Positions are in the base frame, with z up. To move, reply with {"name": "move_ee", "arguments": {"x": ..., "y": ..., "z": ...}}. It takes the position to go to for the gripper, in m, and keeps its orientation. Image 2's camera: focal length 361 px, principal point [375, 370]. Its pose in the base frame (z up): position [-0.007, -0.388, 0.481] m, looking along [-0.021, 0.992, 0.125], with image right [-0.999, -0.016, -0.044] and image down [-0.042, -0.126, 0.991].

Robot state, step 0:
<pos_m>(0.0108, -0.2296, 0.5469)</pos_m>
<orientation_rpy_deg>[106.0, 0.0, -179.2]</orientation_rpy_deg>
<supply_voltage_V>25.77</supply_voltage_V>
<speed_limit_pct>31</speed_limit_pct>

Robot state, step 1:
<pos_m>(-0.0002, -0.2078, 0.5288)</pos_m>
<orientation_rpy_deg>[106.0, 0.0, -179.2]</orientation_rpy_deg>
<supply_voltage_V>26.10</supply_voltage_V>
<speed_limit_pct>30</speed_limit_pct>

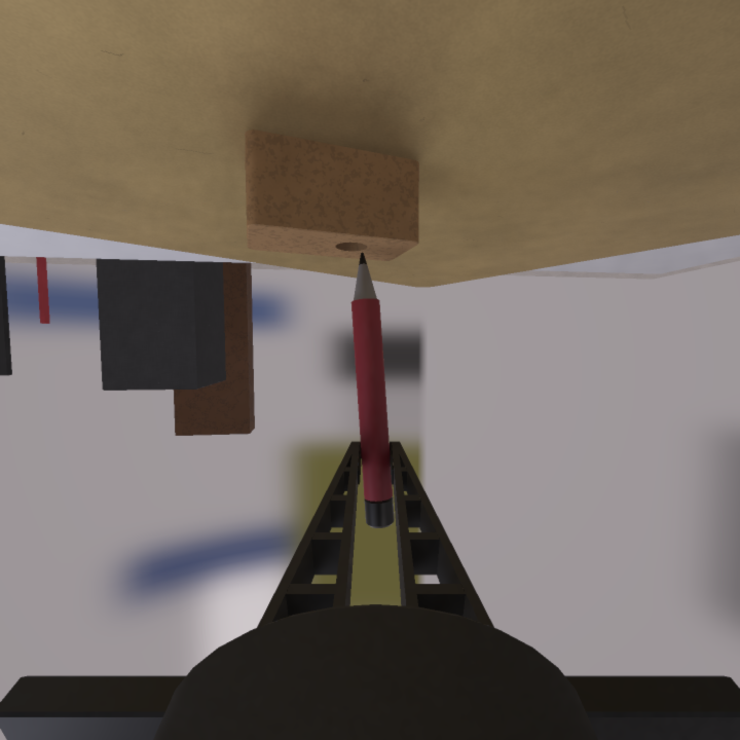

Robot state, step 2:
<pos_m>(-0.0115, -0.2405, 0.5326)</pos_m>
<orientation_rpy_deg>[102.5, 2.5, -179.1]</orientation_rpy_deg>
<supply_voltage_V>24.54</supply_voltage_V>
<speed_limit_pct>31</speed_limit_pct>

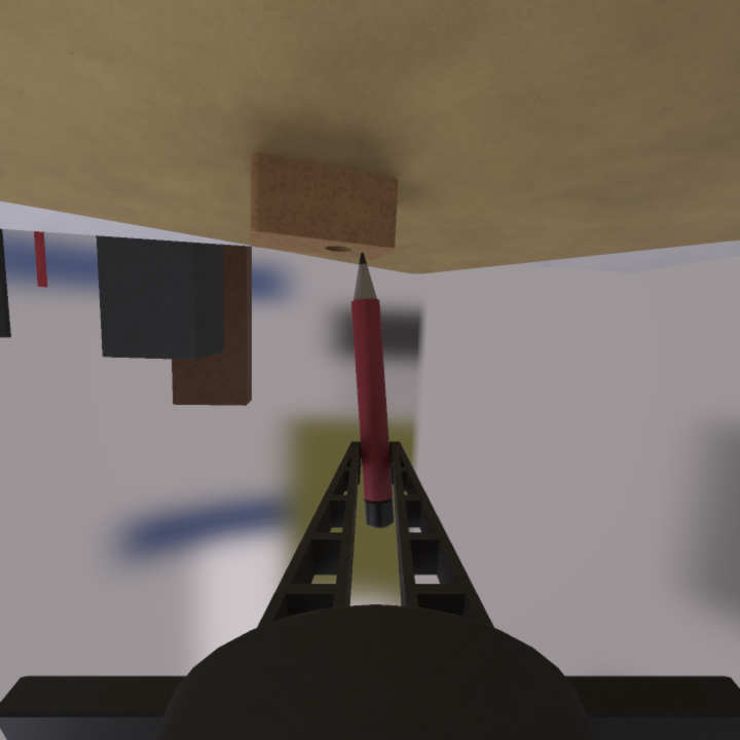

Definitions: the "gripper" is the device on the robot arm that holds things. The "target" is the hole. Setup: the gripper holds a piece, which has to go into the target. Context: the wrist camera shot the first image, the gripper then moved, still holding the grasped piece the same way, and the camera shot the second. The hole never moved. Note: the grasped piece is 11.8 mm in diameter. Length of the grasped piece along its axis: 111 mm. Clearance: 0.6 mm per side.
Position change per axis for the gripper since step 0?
(-0.0223, -0.0109, -0.0143)

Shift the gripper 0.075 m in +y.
{"name": "move_ee", "arguments": {"x": -0.0115, "y": -0.1655, "z": 0.5326}}
